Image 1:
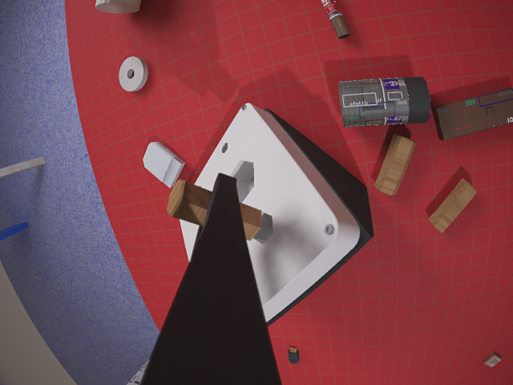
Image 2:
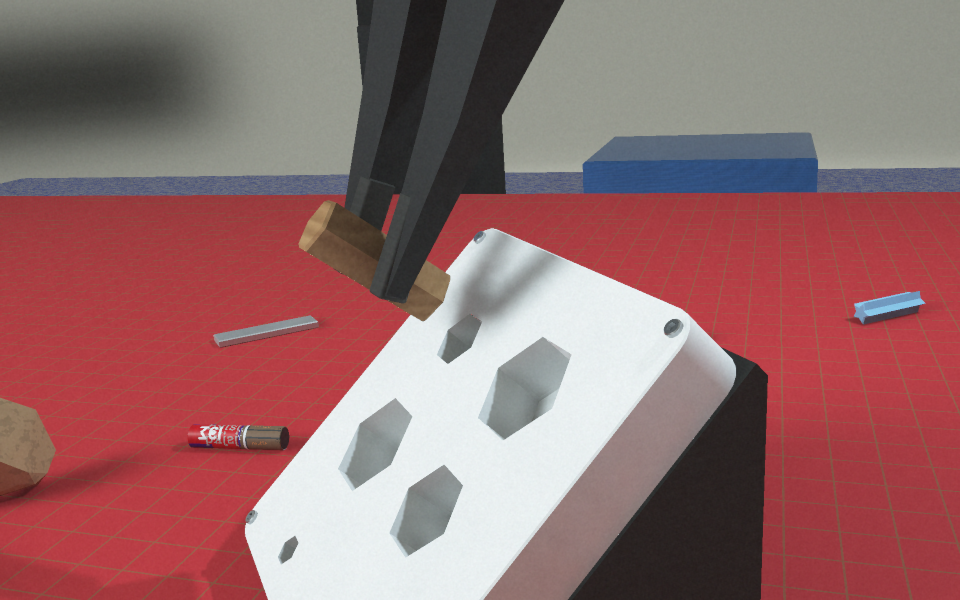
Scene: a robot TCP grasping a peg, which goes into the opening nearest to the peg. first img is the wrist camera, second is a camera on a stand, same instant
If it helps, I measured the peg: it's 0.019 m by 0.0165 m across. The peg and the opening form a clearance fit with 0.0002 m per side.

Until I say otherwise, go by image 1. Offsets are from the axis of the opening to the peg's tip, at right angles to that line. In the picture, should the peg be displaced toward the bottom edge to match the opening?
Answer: Yes

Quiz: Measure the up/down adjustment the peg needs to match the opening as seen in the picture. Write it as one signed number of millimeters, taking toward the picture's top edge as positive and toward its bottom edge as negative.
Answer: -1 mm

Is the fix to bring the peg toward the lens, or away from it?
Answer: Away from the lens, 7 mm.

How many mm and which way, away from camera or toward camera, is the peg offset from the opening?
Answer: 7 mm toward the camera.

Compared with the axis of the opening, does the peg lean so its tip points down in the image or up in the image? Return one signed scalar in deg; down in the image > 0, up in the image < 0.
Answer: 6.8

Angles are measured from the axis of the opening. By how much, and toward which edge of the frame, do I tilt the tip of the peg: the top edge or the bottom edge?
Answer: 6.8° toward the top edge

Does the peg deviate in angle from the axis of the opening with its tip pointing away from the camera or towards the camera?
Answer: towards

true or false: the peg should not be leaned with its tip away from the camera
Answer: false
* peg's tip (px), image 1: [252, 224]
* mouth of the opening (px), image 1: [262, 227]
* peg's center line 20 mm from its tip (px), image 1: [219, 212]
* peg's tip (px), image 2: [433, 297]
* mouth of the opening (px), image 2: [459, 338]
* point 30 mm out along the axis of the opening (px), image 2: [390, 281]
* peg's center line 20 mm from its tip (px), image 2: [381, 265]
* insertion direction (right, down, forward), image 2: [0.67, 0.58, 0.46]
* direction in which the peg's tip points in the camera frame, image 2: [0.76, 0.49, 0.43]
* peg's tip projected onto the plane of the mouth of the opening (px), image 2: [462, 321]
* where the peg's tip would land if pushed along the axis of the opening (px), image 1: [271, 227]
